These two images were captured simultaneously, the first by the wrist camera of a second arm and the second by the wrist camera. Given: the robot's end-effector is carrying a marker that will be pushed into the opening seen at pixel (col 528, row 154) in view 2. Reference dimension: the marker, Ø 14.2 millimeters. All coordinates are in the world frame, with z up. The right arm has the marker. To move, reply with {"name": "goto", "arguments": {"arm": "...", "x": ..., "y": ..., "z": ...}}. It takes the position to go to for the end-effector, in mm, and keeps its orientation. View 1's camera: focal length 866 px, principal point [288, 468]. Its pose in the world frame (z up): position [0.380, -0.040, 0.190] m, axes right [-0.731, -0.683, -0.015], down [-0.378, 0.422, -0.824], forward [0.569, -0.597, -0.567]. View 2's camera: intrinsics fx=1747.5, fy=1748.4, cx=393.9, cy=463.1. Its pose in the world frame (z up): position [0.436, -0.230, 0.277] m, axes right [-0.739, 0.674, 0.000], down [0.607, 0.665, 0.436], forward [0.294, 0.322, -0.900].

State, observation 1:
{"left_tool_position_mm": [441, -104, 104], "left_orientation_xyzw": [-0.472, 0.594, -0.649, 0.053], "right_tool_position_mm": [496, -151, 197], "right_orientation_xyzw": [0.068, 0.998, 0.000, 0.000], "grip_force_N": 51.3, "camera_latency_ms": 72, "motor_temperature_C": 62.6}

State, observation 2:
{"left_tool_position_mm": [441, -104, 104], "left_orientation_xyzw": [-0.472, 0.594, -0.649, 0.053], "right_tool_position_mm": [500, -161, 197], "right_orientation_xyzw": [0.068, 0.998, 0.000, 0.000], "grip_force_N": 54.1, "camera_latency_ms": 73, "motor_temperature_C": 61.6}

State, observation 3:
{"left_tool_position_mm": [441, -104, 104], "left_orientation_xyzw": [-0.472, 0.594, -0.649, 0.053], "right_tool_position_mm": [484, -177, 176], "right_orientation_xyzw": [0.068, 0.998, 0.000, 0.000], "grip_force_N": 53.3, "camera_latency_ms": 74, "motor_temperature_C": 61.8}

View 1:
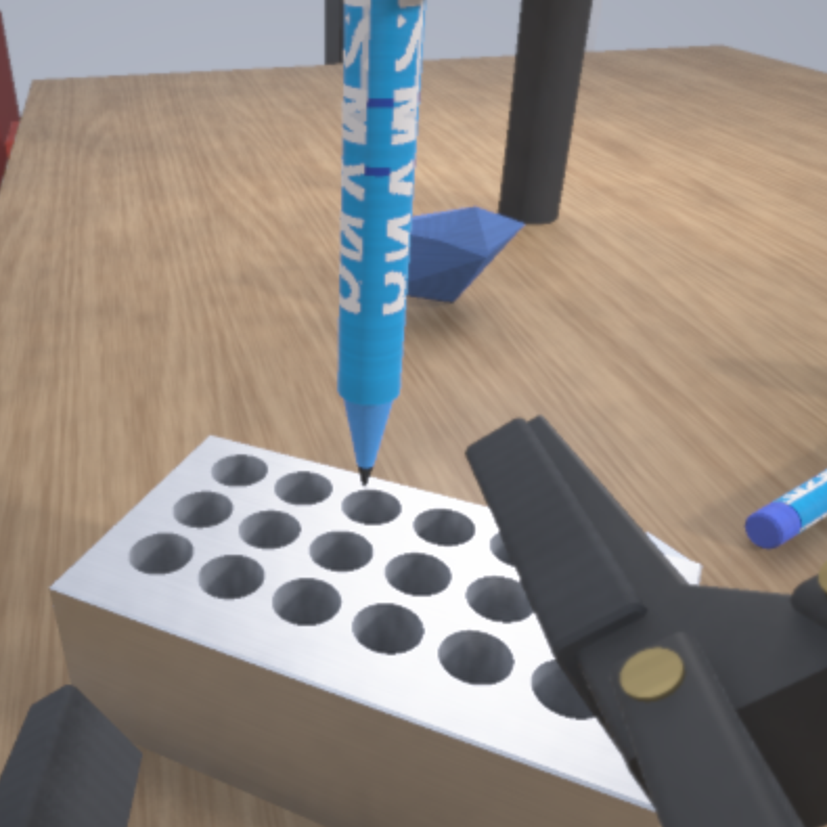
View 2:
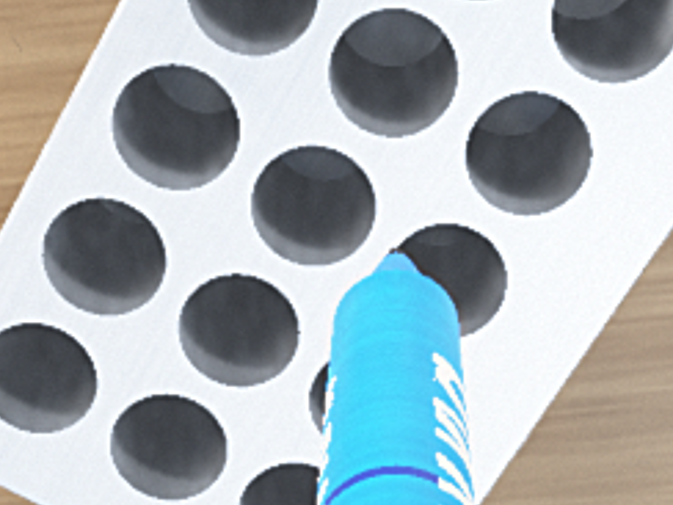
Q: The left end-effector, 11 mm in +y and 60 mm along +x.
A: {"name": "goto", "arguments": {"arm": "left", "x": 501, "y": -93, "z": 104}}
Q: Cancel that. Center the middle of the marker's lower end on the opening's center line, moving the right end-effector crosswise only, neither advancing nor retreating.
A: {"name": "goto", "arguments": {"arm": "right", "x": 467, "y": -167, "z": 176}}
